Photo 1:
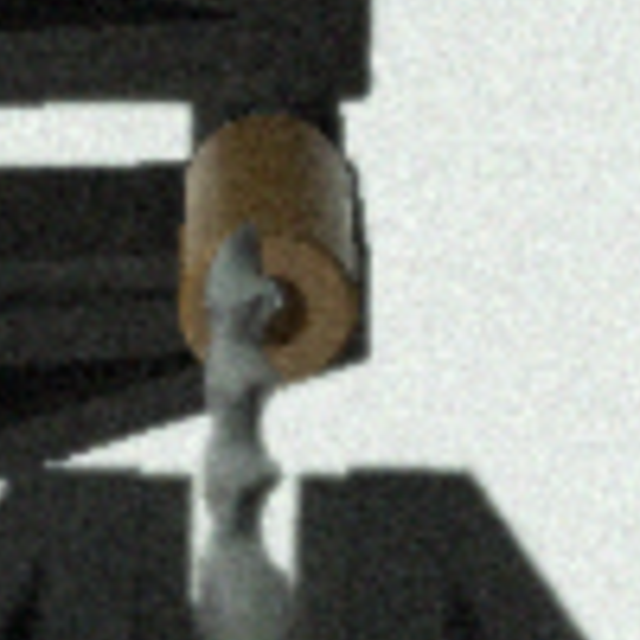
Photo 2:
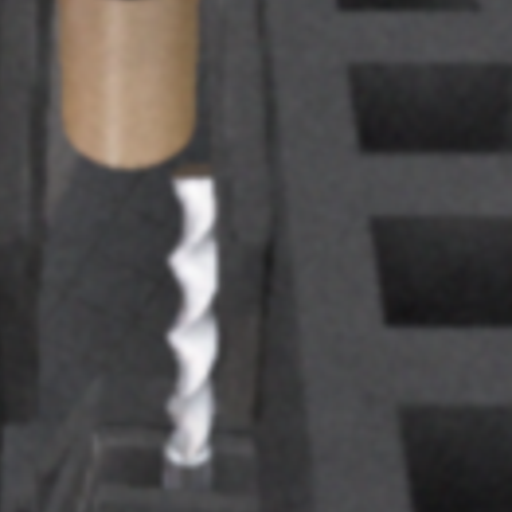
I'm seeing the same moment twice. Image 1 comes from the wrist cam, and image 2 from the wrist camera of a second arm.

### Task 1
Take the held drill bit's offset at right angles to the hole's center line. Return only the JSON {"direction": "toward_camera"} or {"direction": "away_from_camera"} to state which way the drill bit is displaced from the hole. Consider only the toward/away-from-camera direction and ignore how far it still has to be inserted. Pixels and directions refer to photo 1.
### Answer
{"direction": "toward_camera"}
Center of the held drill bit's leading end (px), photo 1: [244, 255]
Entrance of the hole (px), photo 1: [269, 312]
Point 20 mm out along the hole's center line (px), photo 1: [271, 508]
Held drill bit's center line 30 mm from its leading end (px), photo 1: [243, 573]
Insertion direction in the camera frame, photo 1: [-0.01, -0.52, 0.85]
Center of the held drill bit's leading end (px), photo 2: [197, 172]
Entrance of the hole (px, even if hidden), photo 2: [128, 121]
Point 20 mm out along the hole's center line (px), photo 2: [128, 310]
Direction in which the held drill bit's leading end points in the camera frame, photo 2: [0.00, -0.78, -0.63]
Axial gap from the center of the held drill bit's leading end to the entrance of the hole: 3.8 mm
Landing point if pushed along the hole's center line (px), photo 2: [199, 133]
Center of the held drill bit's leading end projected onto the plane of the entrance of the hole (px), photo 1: [244, 223]
